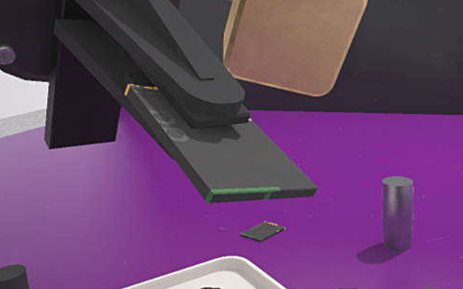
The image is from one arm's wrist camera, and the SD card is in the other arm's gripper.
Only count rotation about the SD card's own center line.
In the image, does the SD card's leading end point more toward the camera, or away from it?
Toward

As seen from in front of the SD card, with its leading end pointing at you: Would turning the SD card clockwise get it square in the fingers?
No
